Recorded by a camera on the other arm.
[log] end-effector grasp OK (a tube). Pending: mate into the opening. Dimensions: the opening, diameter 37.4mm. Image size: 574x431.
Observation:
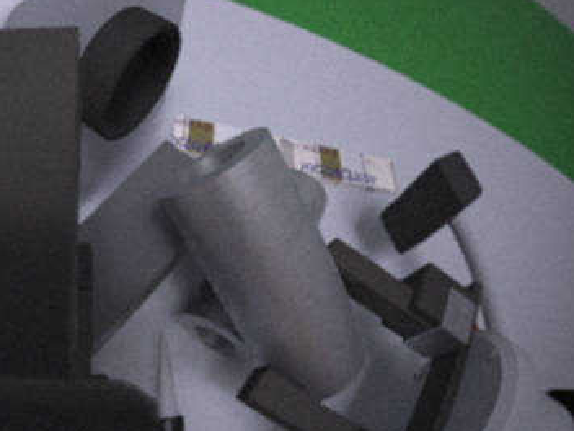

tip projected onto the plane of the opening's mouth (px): (121, 102)
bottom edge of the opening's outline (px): (116, 132)
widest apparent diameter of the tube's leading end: 129 px
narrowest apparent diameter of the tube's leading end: 27 px
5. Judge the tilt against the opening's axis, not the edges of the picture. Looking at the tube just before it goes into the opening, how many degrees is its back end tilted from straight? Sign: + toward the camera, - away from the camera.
-18°
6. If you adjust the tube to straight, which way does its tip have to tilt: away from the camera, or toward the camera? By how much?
Away from the camera, 18 degrees
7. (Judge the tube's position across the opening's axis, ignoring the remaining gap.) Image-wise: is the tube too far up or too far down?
Too far down
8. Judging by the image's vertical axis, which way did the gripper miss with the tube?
Down
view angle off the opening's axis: 70 degrees
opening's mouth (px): (145, 84)
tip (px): (212, 161)
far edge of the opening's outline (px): (159, 95)
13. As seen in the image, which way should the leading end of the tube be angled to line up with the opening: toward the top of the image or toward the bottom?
bottom
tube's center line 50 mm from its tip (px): (283, 292)
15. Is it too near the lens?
Yes
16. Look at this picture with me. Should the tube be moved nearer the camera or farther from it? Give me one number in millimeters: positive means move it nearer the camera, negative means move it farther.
-10 mm
